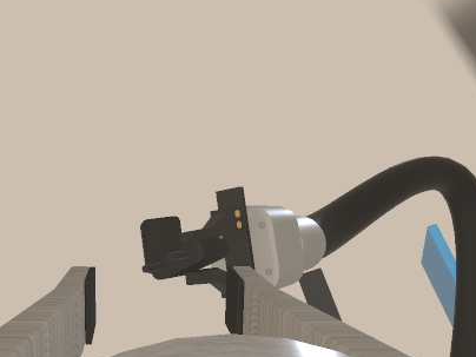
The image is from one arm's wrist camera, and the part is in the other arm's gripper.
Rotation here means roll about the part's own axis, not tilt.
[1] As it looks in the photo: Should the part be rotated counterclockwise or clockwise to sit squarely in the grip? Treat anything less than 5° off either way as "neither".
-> clockwise
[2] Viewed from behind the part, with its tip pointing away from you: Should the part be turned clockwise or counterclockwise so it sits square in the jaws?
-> counterclockwise
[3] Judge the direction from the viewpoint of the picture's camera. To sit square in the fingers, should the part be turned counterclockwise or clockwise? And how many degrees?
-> clockwise, 16°
